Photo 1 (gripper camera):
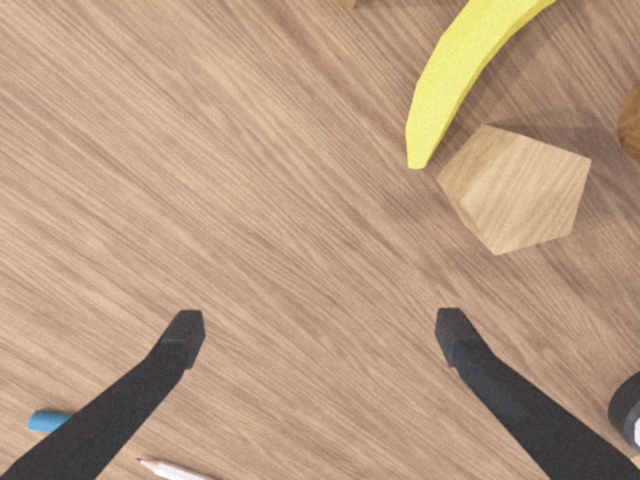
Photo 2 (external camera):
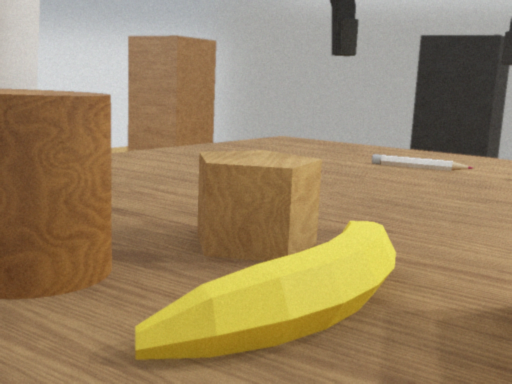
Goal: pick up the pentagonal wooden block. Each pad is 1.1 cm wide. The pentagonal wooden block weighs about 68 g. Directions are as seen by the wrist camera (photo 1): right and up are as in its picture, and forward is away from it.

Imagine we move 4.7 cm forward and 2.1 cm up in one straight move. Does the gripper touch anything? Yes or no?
No

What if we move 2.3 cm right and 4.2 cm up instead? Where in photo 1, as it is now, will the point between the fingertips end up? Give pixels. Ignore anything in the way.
(375, 218)

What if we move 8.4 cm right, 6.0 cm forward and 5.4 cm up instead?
(467, 204)

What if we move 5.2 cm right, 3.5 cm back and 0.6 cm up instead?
(486, 327)

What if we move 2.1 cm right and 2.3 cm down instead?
(372, 378)
